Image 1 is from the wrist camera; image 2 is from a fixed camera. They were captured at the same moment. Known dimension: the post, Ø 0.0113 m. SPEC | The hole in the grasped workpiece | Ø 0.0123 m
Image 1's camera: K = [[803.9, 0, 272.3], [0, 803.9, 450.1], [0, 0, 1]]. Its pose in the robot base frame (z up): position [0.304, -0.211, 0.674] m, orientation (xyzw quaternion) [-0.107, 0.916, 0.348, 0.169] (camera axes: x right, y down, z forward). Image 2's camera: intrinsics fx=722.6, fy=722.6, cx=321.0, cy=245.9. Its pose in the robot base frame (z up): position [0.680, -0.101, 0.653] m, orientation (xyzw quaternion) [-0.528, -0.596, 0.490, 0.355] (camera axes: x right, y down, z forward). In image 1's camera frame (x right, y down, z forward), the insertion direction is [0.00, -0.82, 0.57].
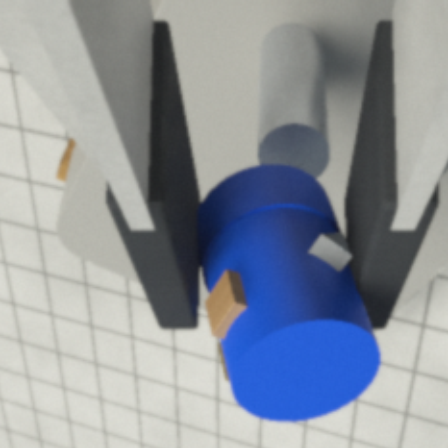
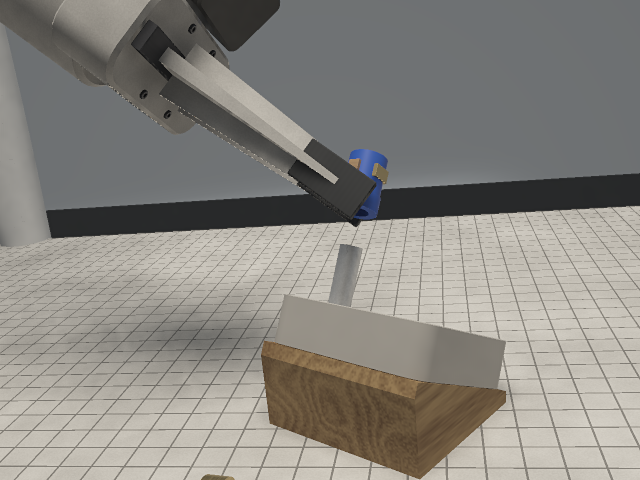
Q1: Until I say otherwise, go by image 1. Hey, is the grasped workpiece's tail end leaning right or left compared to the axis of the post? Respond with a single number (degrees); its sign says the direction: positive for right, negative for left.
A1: 11
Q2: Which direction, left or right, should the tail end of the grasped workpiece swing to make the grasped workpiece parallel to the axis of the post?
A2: Left
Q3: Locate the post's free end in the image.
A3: [293, 155]
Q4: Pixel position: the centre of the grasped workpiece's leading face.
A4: [262, 223]
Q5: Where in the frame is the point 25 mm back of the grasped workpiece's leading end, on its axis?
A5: [299, 351]
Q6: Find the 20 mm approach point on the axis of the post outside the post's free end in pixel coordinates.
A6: [296, 242]
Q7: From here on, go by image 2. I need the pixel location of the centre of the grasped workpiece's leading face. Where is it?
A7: [356, 211]
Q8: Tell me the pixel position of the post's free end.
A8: [351, 246]
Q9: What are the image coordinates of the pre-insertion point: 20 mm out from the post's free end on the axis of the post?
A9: [359, 206]
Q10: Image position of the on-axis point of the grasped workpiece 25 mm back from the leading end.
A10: [367, 165]
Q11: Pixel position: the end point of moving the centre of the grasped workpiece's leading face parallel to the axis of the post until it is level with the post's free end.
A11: [349, 245]
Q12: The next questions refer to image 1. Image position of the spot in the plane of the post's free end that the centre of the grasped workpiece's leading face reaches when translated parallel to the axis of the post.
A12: [263, 152]
